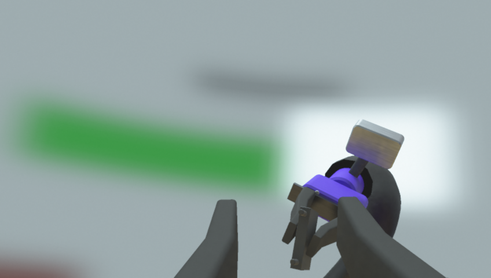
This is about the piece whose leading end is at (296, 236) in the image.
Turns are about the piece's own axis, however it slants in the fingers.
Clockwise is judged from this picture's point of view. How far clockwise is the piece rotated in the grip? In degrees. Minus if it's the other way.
-18

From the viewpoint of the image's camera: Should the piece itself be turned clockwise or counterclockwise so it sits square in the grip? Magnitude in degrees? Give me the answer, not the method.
clockwise, 18°

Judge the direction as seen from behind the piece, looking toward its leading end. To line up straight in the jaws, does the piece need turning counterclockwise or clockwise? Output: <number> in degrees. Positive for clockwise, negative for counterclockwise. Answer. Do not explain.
-18
